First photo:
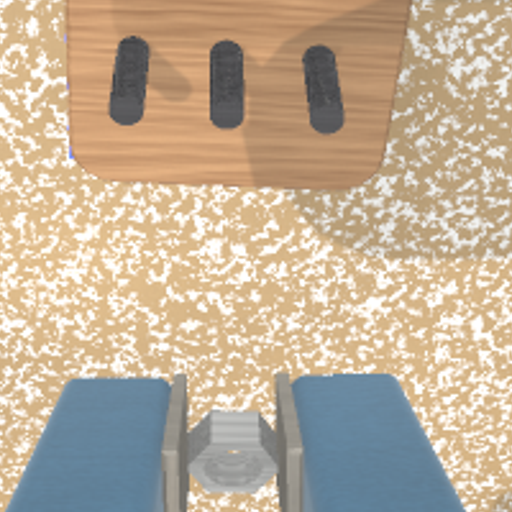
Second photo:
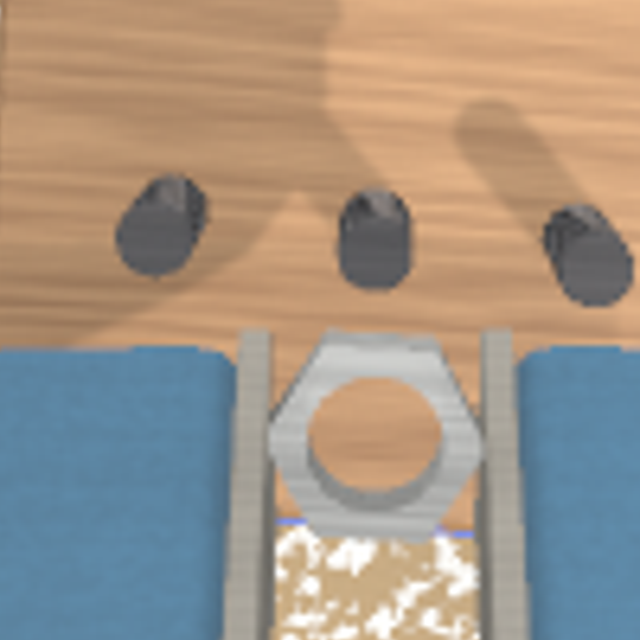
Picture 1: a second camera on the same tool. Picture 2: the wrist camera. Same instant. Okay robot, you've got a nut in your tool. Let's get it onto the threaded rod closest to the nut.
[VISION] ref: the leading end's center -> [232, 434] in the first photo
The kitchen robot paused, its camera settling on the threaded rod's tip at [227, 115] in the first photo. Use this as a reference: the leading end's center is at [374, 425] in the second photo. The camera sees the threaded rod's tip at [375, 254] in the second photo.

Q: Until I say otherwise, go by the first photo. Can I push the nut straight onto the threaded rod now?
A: Yes. It's lined up and straight, so guide it straight on.
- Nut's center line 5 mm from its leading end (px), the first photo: [233, 468]
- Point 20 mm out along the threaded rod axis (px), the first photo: [228, 191]
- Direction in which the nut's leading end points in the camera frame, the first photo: [-0.03, -0.66, 0.75]
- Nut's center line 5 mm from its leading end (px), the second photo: [374, 444]
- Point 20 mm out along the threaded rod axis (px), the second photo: [375, 292]
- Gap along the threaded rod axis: 67 mm
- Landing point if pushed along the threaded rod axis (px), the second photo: [375, 255]
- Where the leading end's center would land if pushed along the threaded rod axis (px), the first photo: [227, 115]
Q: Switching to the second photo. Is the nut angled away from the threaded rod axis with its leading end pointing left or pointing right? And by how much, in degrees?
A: 0°
